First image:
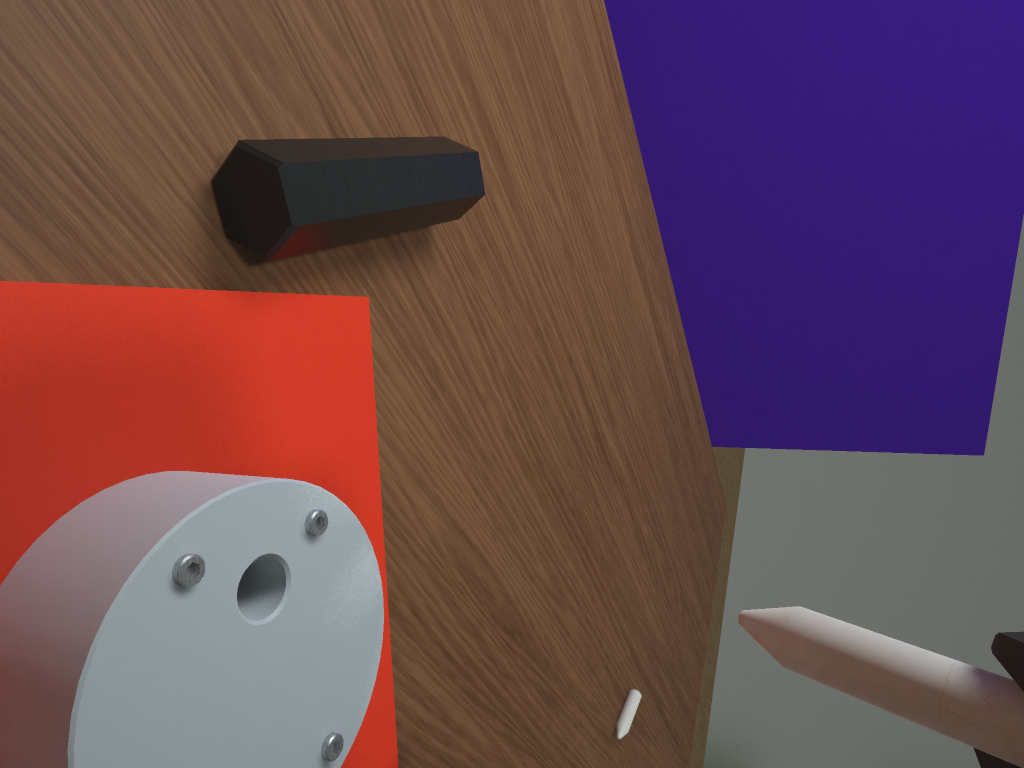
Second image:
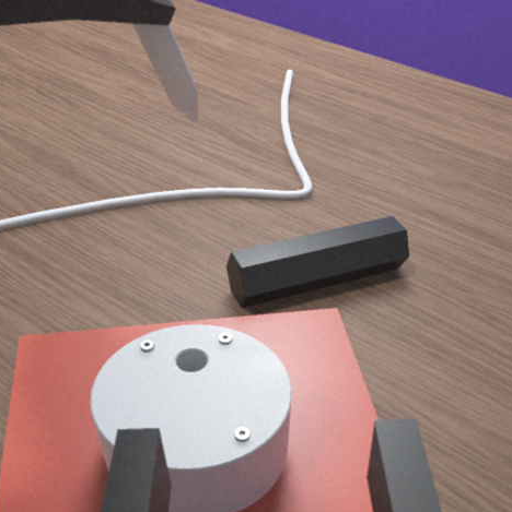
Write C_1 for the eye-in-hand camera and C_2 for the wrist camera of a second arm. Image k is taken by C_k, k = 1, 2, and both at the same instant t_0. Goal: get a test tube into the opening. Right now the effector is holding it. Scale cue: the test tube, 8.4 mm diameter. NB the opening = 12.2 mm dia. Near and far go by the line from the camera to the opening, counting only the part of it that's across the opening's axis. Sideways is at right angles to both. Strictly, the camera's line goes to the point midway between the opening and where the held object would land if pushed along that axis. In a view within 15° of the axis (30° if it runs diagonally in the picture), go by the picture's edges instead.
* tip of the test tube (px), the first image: (742, 617)
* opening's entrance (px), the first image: (265, 588)
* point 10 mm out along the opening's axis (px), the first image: (302, 595)
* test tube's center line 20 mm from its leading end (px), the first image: (892, 675)
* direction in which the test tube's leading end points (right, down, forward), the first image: [-0.66, -0.09, 0.74]
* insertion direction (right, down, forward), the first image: [-0.88, 0.01, 0.47]
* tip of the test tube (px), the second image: (195, 120)
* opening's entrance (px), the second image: (191, 360)
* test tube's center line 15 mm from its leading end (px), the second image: (171, 70)
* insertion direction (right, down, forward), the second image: [-0.03, 0.65, 0.76]
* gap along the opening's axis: 88.3 mm
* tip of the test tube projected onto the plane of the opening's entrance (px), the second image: (210, 349)
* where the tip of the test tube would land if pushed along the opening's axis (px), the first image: (292, 552)
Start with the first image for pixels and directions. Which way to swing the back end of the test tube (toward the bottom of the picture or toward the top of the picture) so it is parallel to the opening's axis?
up
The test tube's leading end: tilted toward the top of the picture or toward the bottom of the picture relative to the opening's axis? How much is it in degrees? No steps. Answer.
12.5° up
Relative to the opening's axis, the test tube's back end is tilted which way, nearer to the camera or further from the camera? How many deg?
17.3° nearer
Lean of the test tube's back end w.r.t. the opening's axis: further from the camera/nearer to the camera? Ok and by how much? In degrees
17.3° nearer
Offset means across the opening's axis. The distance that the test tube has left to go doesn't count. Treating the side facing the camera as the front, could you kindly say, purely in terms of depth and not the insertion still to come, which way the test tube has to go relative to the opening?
Toward the front
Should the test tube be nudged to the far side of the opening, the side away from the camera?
No
